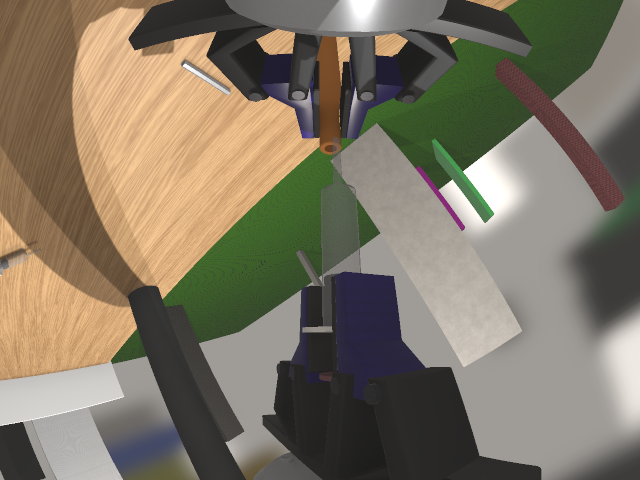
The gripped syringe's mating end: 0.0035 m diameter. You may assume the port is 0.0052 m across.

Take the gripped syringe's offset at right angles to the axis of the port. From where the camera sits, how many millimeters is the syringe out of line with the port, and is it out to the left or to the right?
2.3 mm, to the right

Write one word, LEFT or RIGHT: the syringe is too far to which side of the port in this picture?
RIGHT

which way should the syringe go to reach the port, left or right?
left

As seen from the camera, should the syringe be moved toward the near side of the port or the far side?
far

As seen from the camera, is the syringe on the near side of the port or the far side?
near

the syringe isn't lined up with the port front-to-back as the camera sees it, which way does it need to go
back, away from the camera
